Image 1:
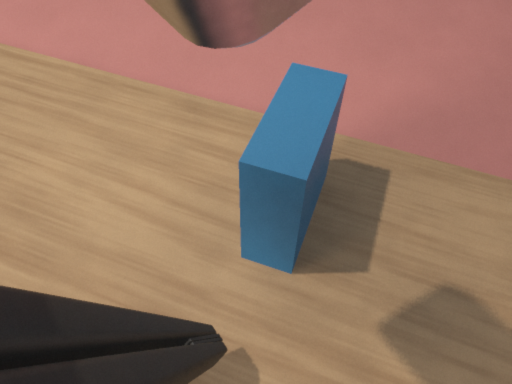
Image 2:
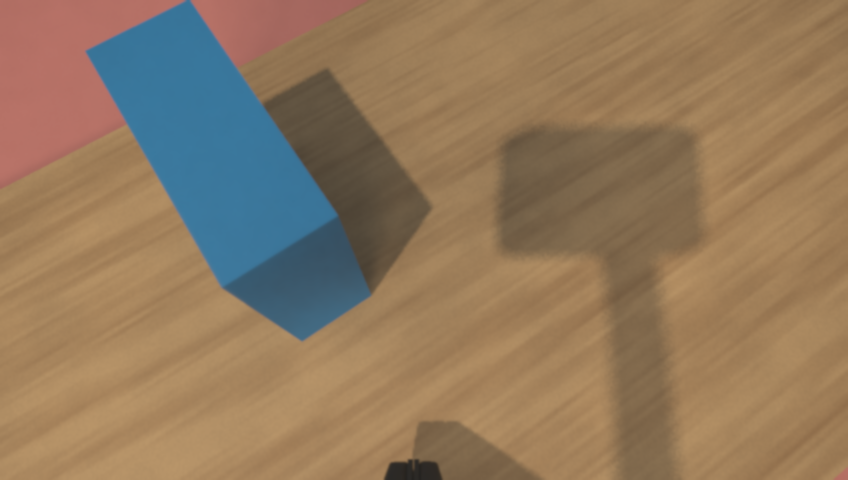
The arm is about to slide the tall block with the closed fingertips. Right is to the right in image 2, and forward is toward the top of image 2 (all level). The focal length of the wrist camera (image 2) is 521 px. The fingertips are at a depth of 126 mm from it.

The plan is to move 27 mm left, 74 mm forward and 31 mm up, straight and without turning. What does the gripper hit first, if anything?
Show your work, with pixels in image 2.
Path of the gripper's tip: (413, 472) to (298, 134)
Height above the table: 19 mm to 50 mm
After 48 mm, a finger hits the tall block at (325, 272).
Answer: The tall block
